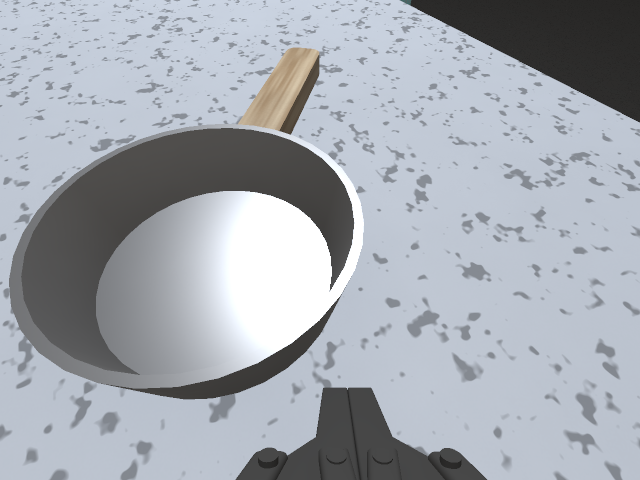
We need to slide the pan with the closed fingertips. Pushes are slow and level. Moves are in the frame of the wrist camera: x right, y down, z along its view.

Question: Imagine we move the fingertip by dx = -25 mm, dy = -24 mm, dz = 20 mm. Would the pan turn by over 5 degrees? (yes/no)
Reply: no
